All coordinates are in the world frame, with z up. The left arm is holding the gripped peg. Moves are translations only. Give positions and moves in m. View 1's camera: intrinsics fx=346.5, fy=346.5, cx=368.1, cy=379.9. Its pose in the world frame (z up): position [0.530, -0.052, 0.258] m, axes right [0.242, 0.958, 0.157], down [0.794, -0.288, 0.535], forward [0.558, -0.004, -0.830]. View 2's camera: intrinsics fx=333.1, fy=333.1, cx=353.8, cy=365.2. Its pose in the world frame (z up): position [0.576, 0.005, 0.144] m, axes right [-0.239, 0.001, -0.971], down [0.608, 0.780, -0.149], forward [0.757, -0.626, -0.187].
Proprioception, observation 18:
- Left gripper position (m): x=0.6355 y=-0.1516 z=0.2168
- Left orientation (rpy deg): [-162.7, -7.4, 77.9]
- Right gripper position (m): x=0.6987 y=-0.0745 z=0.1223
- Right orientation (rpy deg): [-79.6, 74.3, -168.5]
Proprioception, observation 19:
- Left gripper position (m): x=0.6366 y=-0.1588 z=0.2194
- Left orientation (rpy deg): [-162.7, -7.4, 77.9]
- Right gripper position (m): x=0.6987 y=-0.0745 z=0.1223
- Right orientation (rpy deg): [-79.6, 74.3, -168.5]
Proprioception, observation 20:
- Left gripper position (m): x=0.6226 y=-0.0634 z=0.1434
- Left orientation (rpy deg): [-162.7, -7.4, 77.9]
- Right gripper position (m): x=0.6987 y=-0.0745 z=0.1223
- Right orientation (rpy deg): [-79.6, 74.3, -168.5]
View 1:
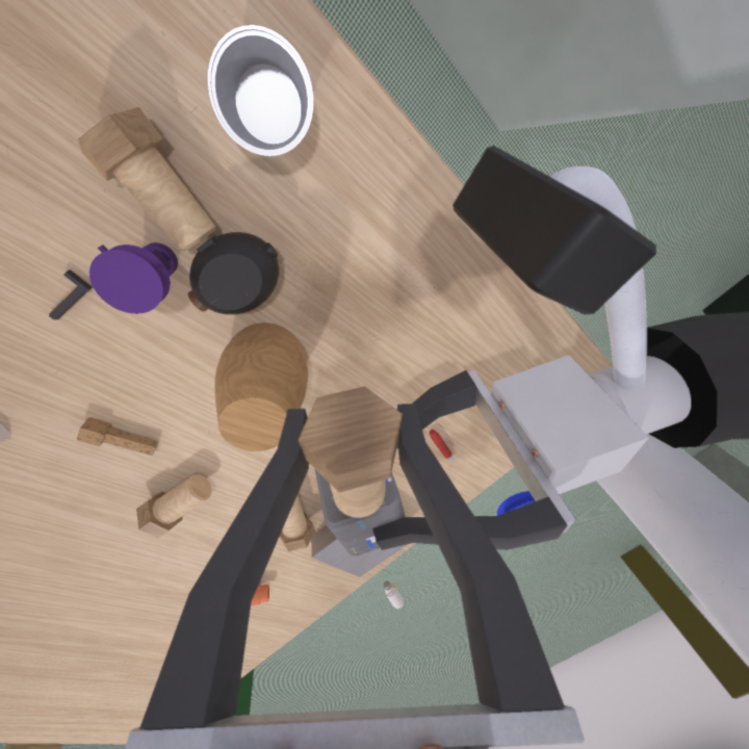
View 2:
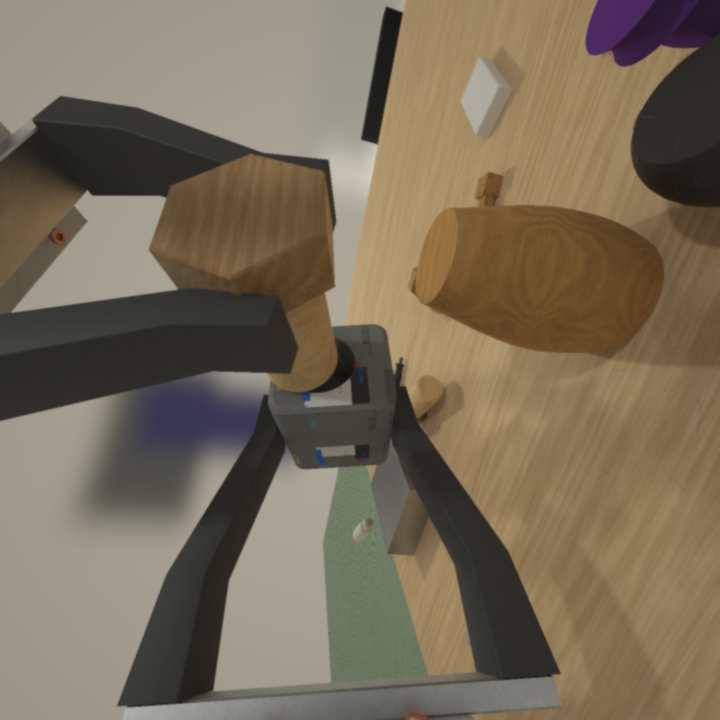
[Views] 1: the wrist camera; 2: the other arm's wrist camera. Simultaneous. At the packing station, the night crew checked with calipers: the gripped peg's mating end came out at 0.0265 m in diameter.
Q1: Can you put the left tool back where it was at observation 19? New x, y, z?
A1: x=0.6366 y=-0.1588 z=0.2194
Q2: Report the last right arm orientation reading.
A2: [-79.6, 74.3, -168.5]
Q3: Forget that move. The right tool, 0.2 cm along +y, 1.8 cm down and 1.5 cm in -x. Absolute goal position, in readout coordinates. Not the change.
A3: x=0.6837 y=-0.0725 z=0.1043
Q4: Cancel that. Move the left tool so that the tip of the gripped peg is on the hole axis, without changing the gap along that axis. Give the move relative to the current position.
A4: x=-0.0016 y=-0.0009 z=-0.0057
